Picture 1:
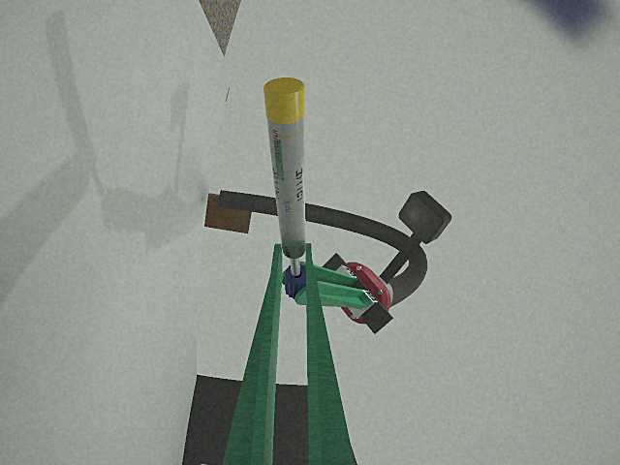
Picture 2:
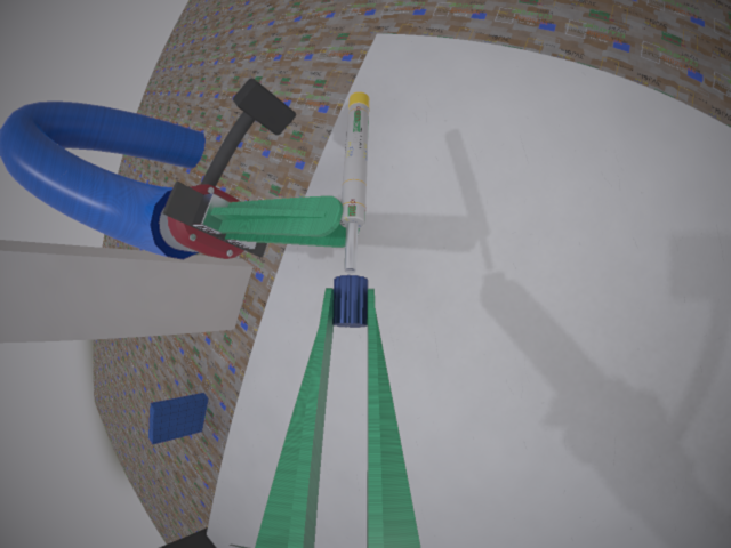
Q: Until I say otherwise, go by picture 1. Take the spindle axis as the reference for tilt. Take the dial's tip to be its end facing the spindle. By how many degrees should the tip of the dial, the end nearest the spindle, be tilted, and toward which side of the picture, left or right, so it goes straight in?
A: 4° to the left
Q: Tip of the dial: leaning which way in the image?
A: Right
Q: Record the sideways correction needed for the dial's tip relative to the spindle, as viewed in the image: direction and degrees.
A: Left, 4°
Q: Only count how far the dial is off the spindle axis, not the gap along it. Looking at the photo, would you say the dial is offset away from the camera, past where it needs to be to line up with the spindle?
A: Yes
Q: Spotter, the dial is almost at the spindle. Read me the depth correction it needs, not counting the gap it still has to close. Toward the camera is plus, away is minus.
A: +1.2 mm
